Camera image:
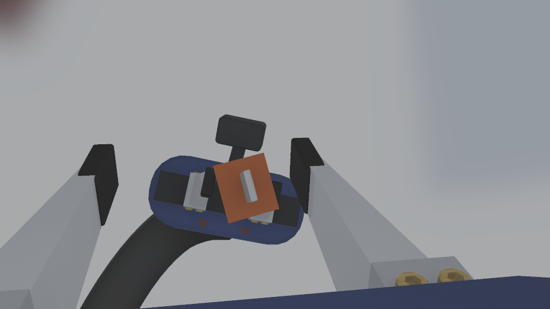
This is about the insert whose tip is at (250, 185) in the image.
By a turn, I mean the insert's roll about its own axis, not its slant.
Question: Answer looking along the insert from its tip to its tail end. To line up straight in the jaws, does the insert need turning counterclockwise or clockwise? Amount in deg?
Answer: 27° clockwise
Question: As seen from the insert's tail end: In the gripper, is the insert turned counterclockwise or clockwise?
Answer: clockwise
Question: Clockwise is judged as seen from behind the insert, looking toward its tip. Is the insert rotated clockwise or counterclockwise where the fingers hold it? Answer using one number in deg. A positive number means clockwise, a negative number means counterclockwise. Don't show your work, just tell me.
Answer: +27
